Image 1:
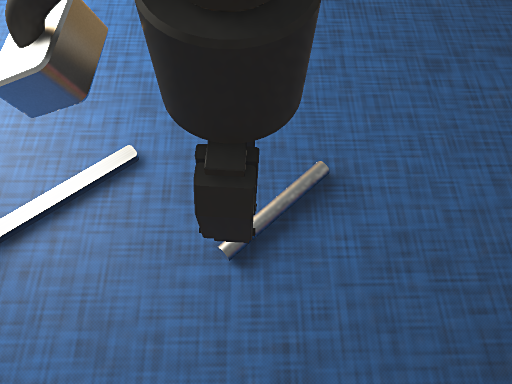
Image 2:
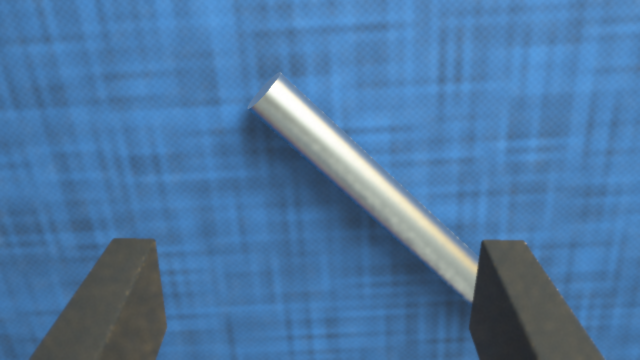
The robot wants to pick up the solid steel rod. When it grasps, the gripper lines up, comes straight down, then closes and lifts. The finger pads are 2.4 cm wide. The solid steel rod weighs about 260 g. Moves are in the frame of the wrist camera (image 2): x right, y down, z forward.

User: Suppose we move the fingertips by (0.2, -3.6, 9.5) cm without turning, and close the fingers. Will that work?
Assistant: Yes.
